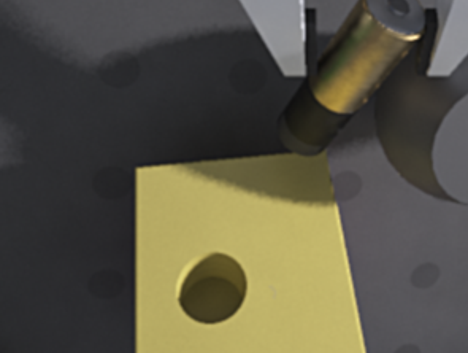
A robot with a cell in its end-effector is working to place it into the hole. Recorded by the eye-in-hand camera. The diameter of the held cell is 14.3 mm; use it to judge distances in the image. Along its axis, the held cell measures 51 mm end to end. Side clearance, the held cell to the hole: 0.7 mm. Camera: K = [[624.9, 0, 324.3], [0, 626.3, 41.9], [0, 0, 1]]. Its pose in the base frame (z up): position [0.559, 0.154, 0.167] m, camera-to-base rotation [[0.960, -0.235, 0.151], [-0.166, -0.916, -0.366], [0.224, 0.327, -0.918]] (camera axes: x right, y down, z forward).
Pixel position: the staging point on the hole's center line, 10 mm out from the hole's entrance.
(212, 273)
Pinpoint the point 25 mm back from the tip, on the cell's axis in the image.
(343, 77)
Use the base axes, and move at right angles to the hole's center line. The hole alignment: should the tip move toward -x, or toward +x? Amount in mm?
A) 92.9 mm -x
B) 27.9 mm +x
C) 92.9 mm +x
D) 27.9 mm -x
D
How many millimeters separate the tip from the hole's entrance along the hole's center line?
9.3 mm
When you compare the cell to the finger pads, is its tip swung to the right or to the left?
Left
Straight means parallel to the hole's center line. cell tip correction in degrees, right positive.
14
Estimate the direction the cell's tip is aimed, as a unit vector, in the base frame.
[-0.40, -0.73, -0.55]
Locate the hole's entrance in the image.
(212, 286)
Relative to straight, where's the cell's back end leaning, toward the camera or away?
It's leaning away from the camera.
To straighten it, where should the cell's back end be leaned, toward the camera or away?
It should be leaned toward the camera.
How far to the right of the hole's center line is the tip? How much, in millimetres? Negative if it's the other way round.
+15.5
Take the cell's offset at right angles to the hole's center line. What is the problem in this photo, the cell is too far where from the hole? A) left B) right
B
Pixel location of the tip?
(302, 131)
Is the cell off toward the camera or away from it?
away
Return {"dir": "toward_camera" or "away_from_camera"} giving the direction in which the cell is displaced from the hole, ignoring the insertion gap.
{"dir": "away_from_camera"}
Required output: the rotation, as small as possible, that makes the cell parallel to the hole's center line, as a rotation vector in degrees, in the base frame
[-2, -8, 12]
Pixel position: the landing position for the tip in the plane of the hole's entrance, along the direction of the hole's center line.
(298, 148)
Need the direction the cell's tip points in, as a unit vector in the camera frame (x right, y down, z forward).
[-0.39, 0.58, 0.71]
